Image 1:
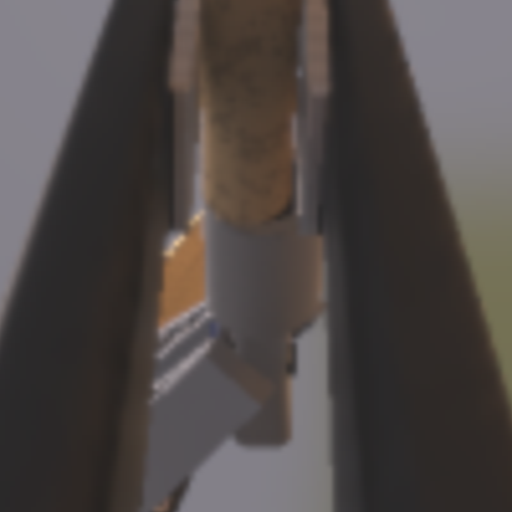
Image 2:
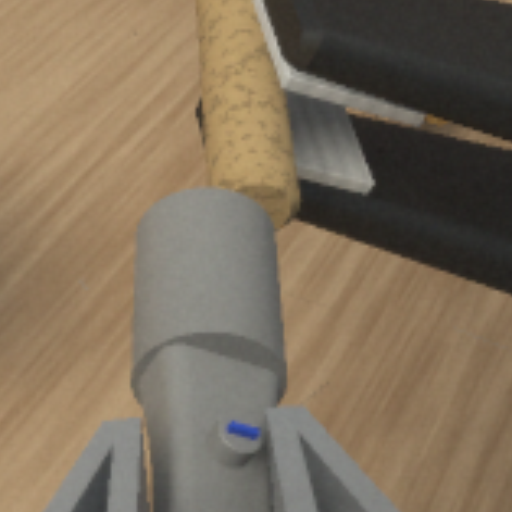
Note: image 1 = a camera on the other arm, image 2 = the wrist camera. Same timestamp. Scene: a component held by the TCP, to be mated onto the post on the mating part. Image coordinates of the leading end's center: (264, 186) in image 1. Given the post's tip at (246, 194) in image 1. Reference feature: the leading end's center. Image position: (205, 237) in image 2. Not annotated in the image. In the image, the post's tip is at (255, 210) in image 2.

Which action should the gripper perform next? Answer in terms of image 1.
Move the component 2 mm to the left and 5 mm toward the viewer. Then slide it straight on.

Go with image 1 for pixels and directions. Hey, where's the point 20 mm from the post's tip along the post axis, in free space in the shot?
(243, 310)

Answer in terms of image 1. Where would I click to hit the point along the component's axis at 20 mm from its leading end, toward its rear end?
(263, 295)

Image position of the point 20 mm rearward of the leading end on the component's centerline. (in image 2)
(209, 395)

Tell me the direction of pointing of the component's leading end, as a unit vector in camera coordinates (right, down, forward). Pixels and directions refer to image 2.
[0.00, -0.74, 0.68]

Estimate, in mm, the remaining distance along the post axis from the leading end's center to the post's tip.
4 mm

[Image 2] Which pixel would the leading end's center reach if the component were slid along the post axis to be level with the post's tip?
(203, 208)

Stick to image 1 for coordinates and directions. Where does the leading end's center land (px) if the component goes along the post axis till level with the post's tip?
(265, 159)

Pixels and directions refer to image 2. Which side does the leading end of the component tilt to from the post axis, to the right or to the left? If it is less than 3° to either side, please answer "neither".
neither

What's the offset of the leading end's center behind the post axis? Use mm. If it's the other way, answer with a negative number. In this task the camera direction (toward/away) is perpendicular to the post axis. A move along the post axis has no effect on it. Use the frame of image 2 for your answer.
-1
